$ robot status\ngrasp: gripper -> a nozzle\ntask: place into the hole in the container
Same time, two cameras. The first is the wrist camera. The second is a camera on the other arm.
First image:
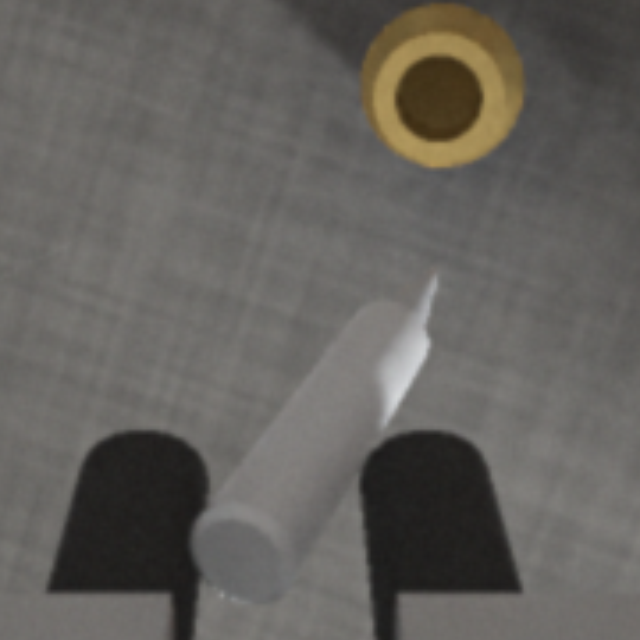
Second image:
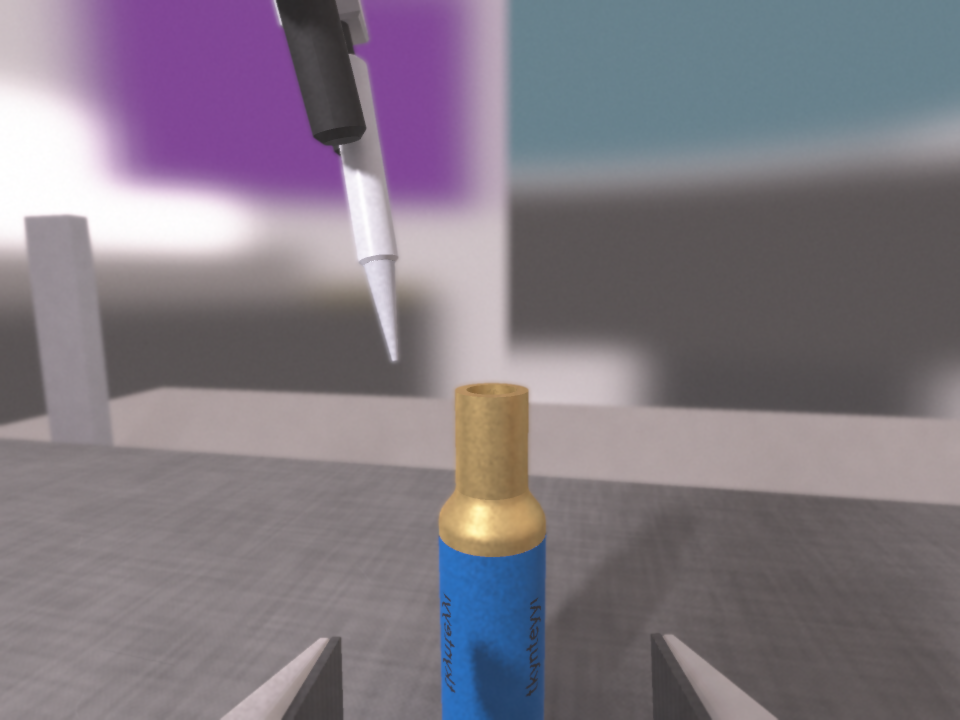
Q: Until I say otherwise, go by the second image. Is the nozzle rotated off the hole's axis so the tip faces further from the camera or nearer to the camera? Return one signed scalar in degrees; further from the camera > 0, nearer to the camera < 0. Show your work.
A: If it were straight, the nozzle would be seen about 82° from end-on
It's seen about 94° from end-on
Its back end leans 94 - 82 = 12° further from the camera, so its tip points nearer to the camera
Answer: -12
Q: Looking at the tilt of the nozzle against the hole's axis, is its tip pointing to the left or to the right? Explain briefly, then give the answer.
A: Tip at (395, 360)
50 mm back along its center line: (363, 167)
If it were straight, that would be at (389, 152)
The difference has a component of 30.7 px to the left
At about 4.11 px/mm, that's 30.7 / 4.11 = 7.5 mm
Its back end leans asin(7.5 / 50) = 9° that way, so its tip points to the right
Answer: Right
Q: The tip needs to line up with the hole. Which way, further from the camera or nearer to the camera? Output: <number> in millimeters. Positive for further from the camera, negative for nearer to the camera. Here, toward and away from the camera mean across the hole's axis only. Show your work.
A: Tip at (395, 360), hole at (491, 389)
Gap along the axis ≈ 8.0 mm
Pushed straight in, it lands at (396, 391)
Its miss has a component of 0.6 px nearer to the camera
Scale that way ≈ 0.78 px/mm
Offset = 0.6 / 0.78 = 0.8 mm
Answer: 0.8
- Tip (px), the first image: (433, 271)
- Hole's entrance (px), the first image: (438, 98)
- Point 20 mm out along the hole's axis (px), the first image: (436, 108)
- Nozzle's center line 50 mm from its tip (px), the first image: (331, 423)
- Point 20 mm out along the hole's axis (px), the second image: (491, 311)
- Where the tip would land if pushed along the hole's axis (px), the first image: (434, 260)
